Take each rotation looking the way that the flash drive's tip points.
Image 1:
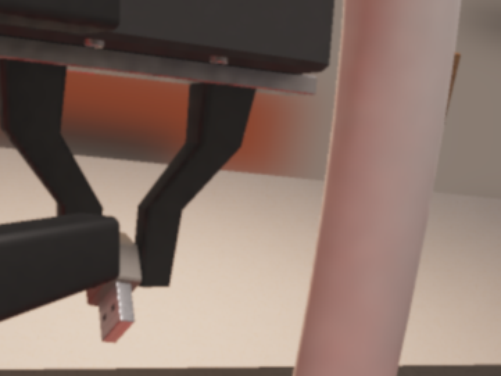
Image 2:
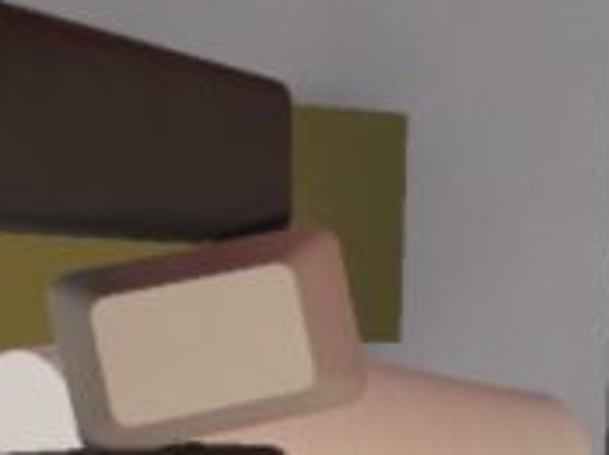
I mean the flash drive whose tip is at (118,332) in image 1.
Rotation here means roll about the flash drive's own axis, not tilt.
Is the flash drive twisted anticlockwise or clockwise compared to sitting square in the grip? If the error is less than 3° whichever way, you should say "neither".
Anticlockwise
